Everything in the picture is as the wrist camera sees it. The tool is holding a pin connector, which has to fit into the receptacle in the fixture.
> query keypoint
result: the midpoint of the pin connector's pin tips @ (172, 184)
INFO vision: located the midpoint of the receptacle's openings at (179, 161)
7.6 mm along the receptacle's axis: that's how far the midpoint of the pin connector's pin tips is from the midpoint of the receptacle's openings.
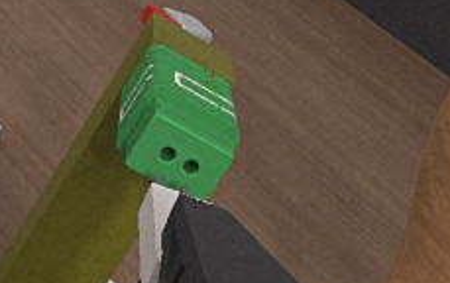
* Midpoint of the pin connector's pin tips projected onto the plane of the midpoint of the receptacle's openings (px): (171, 165)
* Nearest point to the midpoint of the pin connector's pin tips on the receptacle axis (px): (180, 179)
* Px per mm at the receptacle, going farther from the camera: 4.9
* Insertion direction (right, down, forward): [-0.01, -0.23, 0.97]
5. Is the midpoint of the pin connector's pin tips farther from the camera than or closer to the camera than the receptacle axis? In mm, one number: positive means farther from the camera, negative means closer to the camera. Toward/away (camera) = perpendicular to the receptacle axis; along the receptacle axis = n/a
0.8
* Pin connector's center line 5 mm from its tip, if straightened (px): (172, 197)
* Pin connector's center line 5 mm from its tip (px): (173, 197)
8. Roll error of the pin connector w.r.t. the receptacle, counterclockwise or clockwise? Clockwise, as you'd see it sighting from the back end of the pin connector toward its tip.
Counterclockwise
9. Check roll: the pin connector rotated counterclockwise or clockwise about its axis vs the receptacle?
Counterclockwise
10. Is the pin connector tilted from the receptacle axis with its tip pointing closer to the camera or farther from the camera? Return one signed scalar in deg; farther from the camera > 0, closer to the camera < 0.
0
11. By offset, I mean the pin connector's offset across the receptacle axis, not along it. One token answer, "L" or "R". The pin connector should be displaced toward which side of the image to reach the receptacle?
R
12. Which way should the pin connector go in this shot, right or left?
It should go right.
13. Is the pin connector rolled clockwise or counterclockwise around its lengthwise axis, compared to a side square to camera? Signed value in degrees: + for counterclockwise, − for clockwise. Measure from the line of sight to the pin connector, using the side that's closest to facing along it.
-29
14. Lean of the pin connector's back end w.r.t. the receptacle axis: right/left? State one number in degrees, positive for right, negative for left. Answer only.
2
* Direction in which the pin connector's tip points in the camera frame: [-0.05, -0.23, 0.97]
